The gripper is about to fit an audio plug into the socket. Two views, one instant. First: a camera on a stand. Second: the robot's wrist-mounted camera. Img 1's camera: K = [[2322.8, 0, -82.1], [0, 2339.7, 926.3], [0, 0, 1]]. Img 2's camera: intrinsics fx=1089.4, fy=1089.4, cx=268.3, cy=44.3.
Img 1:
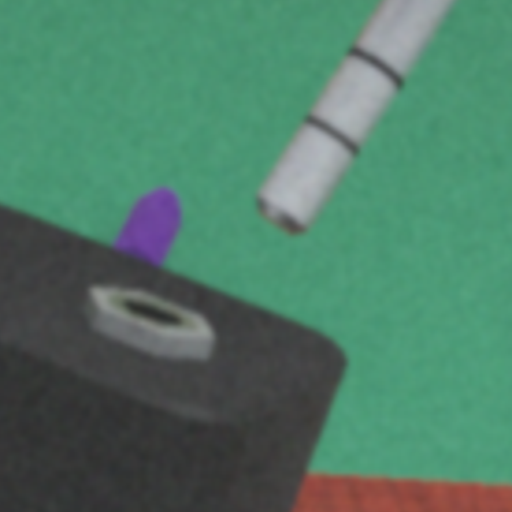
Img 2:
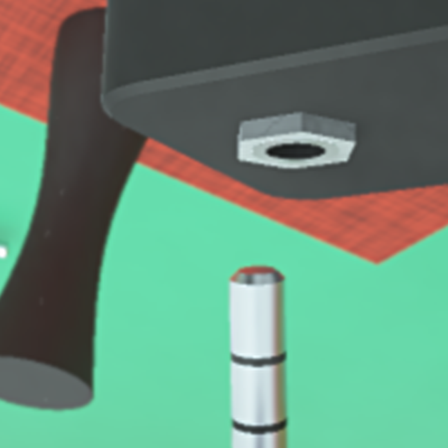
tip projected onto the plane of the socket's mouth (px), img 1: (237, 332)
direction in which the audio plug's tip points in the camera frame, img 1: [-0.54, 0.82, 0.18]
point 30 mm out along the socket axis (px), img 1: (252, 6)
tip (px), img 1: (276, 222)
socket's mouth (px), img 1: (152, 312)
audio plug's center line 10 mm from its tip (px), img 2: (258, 357)
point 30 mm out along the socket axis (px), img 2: (299, 442)
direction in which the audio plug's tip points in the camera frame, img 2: [-0.02, -1.00, -0.03]
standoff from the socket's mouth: 11.4 mm
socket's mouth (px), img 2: (295, 151)
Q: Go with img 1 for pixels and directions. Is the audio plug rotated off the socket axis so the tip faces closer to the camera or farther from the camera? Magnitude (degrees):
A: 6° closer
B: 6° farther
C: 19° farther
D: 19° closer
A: D
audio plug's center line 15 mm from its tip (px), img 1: (362, 88)
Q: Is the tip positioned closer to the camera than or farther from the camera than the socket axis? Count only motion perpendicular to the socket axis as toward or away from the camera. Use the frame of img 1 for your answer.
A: farther
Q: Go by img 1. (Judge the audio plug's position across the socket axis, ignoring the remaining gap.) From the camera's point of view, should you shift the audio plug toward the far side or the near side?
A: The near side
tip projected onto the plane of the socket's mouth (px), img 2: (257, 172)
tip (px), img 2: (257, 270)
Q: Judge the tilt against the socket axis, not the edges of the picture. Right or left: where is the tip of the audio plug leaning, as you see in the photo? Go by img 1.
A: left
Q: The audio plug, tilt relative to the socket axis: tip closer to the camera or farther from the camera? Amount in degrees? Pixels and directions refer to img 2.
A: 24° closer
